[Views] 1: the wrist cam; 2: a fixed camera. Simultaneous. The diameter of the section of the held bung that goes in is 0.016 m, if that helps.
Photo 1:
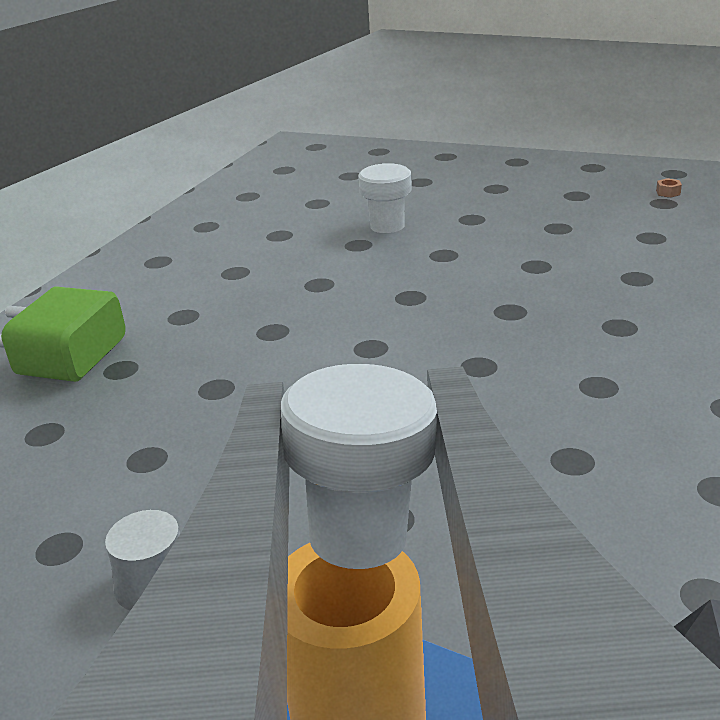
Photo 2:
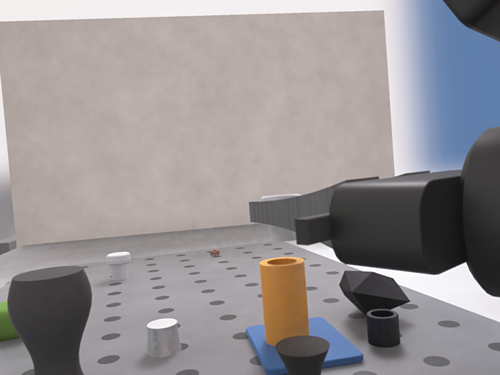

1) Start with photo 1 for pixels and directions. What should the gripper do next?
Swing the held bung's back end 5° left and 5° closer to the camera, pivoting on its leading end. Shift the held bung 3 mm left. Then push it straight in.
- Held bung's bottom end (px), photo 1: (357,536)
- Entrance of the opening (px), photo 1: (344,586)
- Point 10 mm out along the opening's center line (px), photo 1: (339,541)
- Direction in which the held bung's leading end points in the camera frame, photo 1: [-0.01, 0.89, 0.45]
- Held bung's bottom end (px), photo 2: (284,240)
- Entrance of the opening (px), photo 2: (281,261)
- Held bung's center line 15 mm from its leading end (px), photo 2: (282,213)
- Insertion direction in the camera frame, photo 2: [0.08, 1.00, 0.03]
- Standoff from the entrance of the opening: 11 mm
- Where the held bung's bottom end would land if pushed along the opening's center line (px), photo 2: (285,260)
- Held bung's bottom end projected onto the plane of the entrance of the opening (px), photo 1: (362,586)
